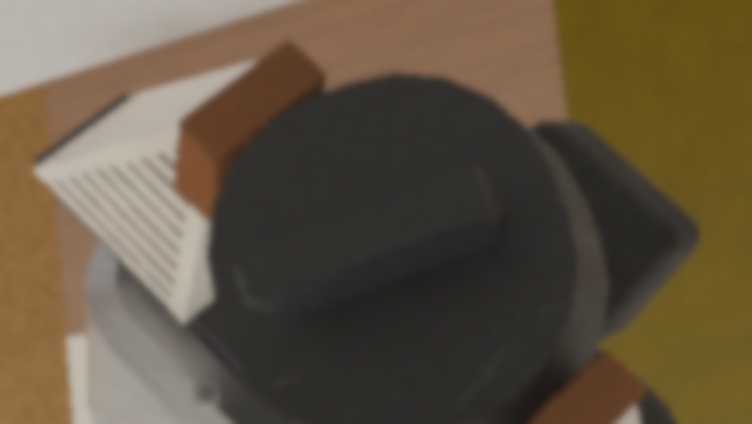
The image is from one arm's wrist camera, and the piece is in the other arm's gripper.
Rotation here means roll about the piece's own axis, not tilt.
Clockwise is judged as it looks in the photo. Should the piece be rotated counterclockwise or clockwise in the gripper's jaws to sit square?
counterclockwise

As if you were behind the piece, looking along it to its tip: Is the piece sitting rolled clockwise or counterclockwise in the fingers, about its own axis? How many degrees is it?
counterclockwise, 24.9°
